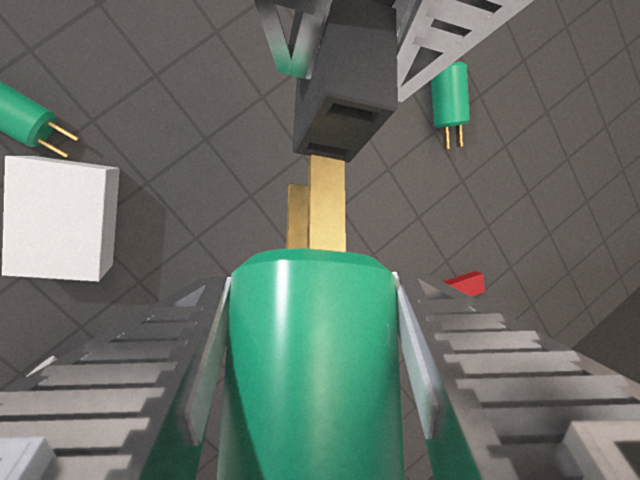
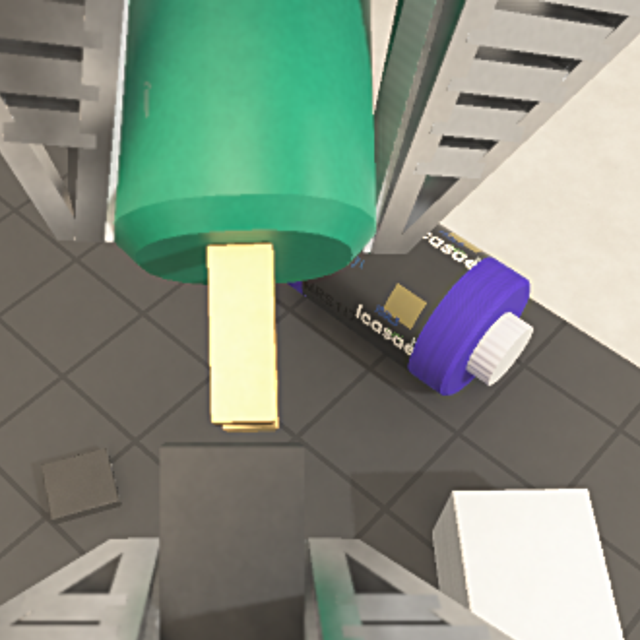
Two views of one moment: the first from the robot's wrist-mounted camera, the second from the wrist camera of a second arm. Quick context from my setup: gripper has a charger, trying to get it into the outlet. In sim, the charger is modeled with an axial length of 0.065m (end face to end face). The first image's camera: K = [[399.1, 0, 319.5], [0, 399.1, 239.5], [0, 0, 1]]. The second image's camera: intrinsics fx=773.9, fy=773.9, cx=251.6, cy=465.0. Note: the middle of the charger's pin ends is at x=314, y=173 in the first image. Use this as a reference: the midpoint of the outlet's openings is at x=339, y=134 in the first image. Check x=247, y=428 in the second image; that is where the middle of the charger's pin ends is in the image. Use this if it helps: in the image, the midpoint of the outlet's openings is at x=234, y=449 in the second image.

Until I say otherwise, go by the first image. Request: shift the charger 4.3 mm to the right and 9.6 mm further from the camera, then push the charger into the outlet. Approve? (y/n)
No. That move goes the wrong way. Twist the charger 3° anticlockwise, as seen from its back end. Move the charger 4.3 mm to the right and 9.6 mm nearer to the camera. Then guide it straight in.
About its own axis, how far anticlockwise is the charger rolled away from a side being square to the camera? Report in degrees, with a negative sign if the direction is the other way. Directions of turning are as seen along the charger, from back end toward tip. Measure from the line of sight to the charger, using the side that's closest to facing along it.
-20
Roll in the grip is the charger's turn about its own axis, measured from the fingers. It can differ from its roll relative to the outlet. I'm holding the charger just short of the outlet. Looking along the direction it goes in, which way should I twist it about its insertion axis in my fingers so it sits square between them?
Counterclockwise
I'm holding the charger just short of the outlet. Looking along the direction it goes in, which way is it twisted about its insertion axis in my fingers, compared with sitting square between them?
Clockwise
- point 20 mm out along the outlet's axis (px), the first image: x=336, y=247
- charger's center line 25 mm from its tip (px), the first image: x=312, y=303
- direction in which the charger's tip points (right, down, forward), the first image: [0.01, -0.96, 0.29]
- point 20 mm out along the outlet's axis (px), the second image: x=235, y=240
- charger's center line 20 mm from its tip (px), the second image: x=244, y=244
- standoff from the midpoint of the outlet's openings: 2.9 mm
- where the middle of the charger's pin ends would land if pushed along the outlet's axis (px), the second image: x=247, y=455
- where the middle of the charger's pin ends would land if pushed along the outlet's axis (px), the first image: x=314, y=159
